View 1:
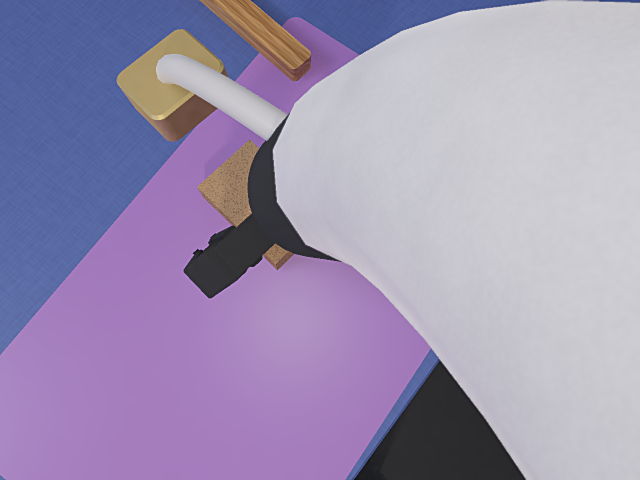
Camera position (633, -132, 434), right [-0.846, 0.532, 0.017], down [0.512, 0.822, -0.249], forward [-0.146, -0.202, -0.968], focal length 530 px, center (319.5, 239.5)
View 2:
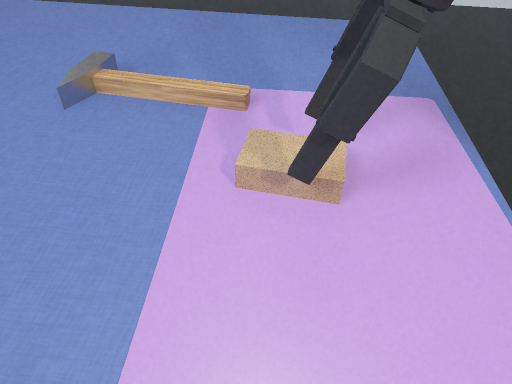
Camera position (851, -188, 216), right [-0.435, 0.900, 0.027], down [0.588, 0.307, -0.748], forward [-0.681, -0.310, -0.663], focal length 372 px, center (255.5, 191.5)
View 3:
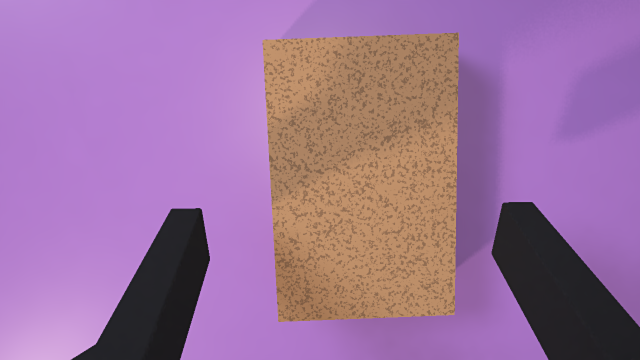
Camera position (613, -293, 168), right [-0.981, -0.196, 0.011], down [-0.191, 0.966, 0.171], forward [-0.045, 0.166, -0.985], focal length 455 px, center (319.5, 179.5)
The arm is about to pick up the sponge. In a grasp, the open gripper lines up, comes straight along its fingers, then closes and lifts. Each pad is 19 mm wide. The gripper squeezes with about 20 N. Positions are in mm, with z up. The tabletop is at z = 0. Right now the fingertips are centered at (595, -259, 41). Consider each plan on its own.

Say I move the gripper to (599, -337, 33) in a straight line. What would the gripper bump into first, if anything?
Nothing

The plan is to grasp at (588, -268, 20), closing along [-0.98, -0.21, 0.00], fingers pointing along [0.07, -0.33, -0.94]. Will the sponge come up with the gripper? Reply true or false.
true

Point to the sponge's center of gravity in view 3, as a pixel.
(359, 178)

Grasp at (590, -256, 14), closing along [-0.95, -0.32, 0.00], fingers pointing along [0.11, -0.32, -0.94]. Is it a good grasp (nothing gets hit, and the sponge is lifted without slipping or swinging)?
Yes

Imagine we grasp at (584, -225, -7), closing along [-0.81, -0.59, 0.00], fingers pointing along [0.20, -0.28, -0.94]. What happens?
A finger hits the table on the way in.

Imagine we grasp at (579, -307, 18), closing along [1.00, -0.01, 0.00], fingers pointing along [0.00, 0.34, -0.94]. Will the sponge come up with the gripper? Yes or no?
No

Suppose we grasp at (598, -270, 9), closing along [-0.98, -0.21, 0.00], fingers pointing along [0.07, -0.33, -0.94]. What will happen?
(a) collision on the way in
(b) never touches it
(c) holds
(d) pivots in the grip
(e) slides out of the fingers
c

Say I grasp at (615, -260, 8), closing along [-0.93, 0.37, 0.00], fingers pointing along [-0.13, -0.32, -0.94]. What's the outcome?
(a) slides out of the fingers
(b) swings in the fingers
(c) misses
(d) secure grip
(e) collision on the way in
e

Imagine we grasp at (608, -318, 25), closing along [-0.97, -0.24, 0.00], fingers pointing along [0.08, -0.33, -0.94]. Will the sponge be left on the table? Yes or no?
No

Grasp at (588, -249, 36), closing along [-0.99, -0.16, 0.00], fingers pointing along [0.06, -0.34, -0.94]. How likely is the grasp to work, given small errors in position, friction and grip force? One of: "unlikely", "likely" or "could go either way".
unlikely
